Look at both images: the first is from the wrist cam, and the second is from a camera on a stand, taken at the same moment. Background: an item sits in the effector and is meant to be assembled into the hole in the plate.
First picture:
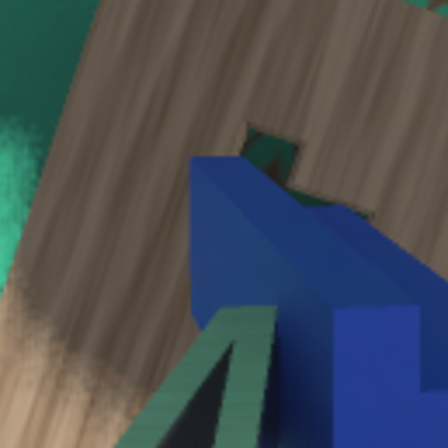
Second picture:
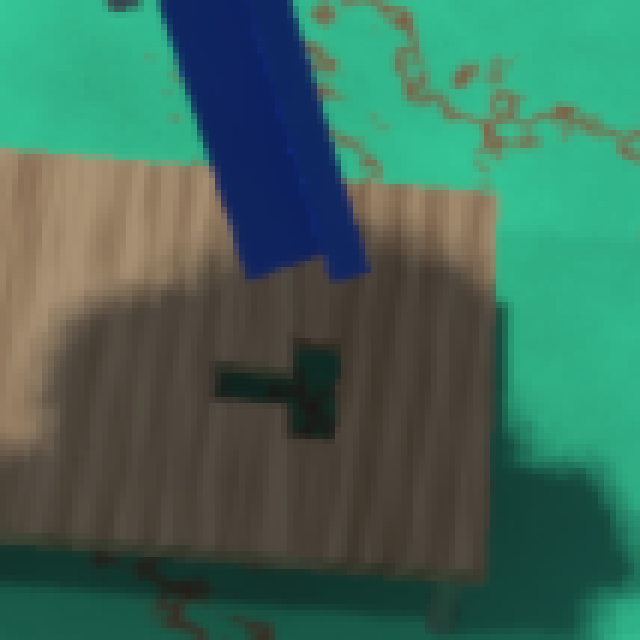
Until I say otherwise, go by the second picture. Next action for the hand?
Swing the item's rear end 15° right, pivoting on its tip. Roll it 19° clockwise, as seen from its rear end. Move the item 0.0006 m left and 0.0012 m to the far side. Then slide it straight in.
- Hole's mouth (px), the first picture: [291, 217]
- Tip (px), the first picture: [267, 232]
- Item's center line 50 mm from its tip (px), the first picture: [359, 326]
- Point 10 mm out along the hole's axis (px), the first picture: [286, 224]
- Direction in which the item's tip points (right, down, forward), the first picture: [-0.25, -0.12, 0.96]
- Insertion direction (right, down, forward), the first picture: [0.00, -0.04, 1.00]
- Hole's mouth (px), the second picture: [278, 382]
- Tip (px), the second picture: [298, 248]
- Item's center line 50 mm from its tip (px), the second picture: [234, 38]
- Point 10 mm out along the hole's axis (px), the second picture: [283, 344]
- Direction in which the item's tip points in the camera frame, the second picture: [0.17, 0.72, 0.67]
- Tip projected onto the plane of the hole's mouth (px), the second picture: [282, 388]
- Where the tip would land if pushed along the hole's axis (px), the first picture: [290, 208]
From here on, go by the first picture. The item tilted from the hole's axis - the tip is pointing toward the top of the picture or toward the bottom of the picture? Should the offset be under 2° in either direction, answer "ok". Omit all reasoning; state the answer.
Up
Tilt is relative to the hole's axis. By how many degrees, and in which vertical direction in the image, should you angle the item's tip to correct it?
4° down
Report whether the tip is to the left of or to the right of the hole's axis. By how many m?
Left, 0.0001 m
